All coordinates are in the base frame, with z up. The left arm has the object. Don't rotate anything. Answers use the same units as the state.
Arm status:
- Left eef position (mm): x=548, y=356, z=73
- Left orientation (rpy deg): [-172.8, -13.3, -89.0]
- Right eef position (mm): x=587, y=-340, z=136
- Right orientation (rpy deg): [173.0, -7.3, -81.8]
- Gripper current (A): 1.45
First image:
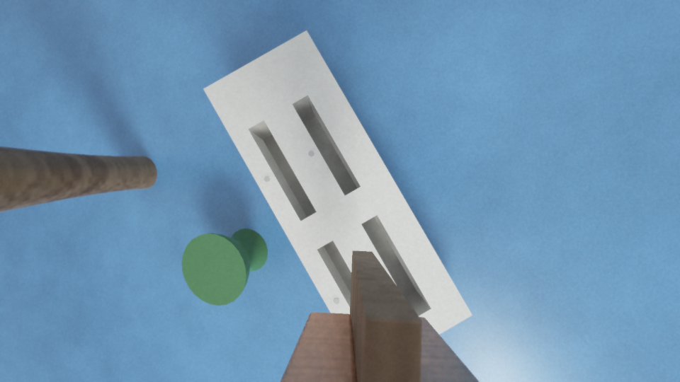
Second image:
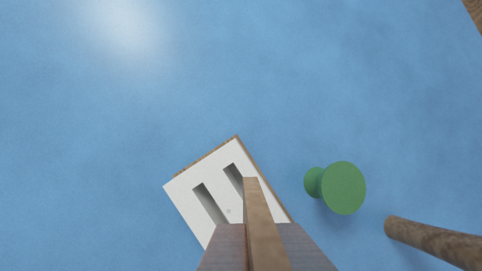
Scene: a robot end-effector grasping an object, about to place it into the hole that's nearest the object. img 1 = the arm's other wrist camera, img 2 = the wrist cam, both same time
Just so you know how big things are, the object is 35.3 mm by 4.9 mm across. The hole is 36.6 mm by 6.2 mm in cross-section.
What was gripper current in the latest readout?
1.45 A
